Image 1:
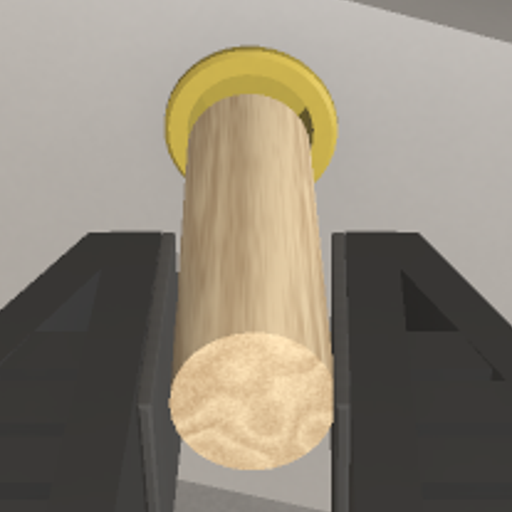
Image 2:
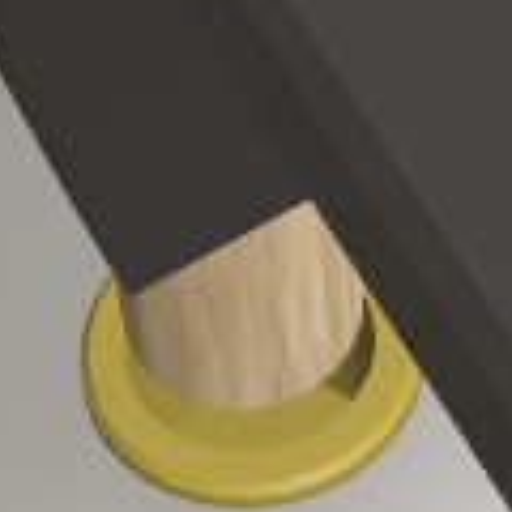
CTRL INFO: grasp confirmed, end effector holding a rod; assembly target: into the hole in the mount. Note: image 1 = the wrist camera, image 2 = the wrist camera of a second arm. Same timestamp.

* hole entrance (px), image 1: [250, 133]
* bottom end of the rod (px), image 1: [248, 150]
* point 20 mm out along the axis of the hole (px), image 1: [237, 258]
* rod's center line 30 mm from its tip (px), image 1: [252, 366]
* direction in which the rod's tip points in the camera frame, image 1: [-0.05, -0.46, 0.88]
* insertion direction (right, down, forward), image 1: [0.01, -0.47, 0.88]
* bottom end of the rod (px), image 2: [242, 302]
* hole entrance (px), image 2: [250, 343]
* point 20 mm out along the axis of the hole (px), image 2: [200, 45]
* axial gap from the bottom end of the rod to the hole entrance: 3.1 mm
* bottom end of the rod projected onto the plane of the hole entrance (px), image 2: [249, 343]
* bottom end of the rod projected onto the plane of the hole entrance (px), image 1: [250, 133]
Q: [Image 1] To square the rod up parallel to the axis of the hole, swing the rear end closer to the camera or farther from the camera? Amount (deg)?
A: farther, 1°
